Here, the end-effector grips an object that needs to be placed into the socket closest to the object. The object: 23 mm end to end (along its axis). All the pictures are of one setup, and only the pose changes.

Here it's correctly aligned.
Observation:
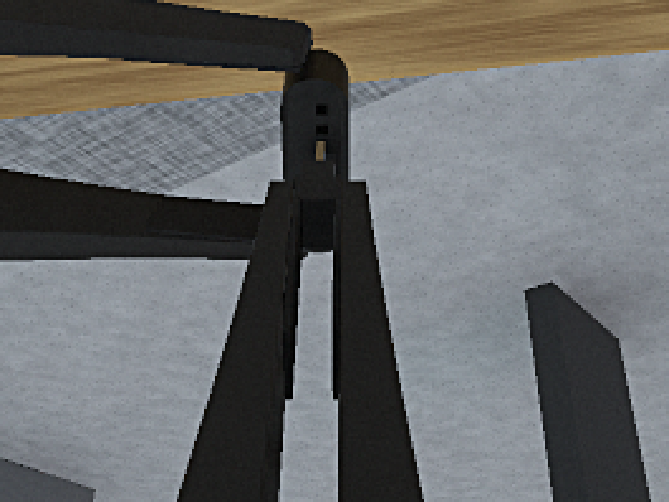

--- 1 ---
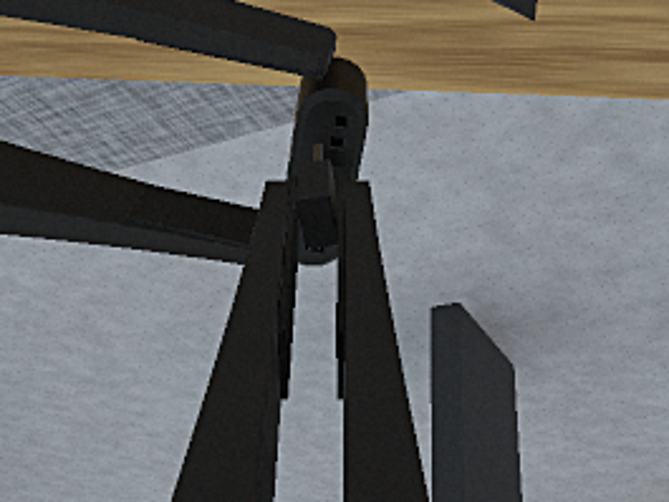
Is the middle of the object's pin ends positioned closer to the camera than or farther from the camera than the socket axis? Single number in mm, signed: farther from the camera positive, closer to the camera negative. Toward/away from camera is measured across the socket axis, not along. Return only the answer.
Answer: 2.5

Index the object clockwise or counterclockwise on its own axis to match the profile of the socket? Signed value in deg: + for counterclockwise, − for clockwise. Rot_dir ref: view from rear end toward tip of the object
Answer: -17

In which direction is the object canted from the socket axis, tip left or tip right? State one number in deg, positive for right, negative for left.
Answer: 0
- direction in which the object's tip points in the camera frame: [0.03, -0.44, 0.90]

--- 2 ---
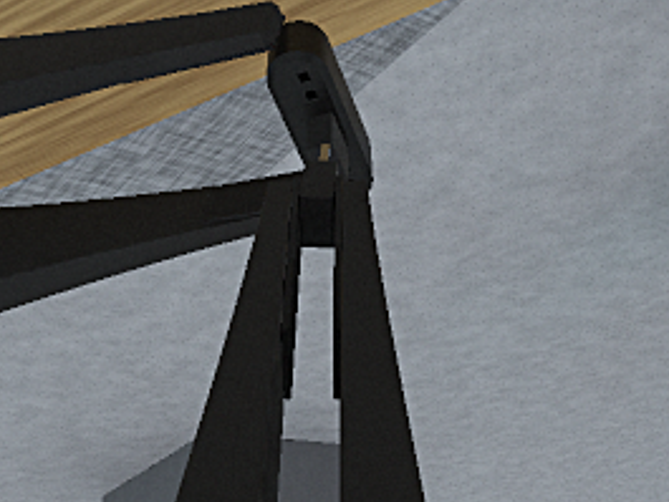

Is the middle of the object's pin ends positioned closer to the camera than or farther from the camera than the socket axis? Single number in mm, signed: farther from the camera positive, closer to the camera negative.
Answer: -1.6

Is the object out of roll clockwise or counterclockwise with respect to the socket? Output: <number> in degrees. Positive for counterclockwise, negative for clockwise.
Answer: -19

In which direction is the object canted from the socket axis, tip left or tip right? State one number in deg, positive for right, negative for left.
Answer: 5
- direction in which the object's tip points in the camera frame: [0.09, -0.43, 0.90]

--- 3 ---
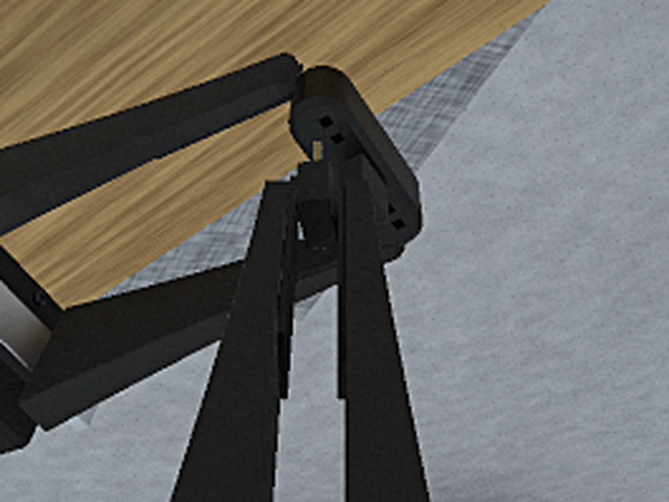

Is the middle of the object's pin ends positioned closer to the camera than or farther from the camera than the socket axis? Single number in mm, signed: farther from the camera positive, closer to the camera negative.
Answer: -6.2

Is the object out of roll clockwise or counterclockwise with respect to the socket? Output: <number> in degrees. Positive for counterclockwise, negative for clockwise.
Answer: -20

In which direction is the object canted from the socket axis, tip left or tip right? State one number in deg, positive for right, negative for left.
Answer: 0
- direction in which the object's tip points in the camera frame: [0.04, -0.48, 0.88]

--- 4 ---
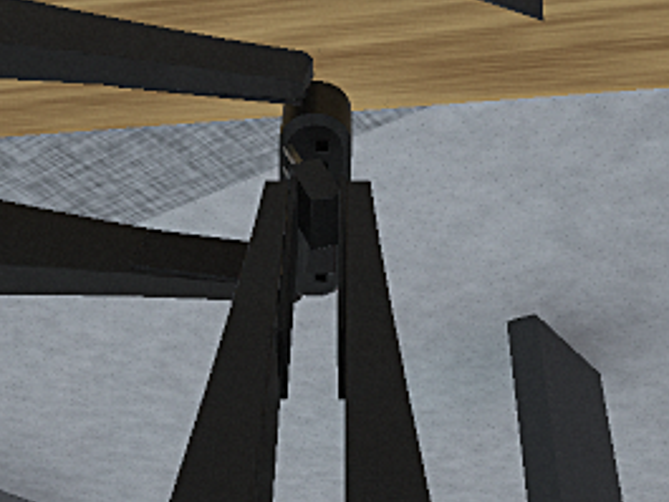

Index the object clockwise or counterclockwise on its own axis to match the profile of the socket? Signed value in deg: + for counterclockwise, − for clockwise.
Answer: -2

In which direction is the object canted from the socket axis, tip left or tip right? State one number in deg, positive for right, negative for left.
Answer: -21
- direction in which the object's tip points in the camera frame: [-0.33, -0.44, 0.83]
